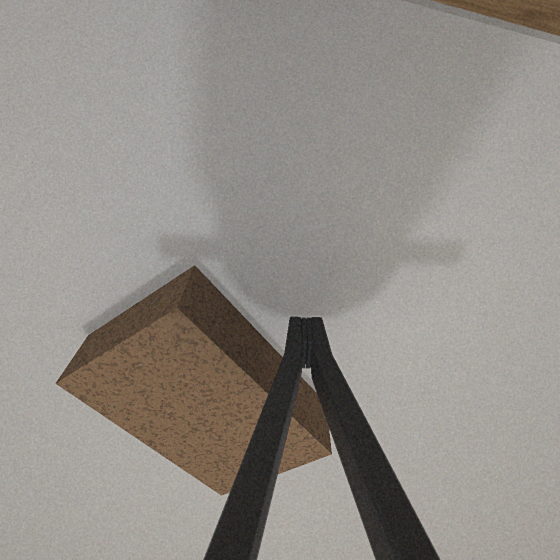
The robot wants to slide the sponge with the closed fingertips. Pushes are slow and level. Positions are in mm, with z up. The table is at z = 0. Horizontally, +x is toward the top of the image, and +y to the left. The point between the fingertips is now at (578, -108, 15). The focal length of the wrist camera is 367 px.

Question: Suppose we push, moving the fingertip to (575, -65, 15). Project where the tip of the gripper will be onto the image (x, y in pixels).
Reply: (198, 335)

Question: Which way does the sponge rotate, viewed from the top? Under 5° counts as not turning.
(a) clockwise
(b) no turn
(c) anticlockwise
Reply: c
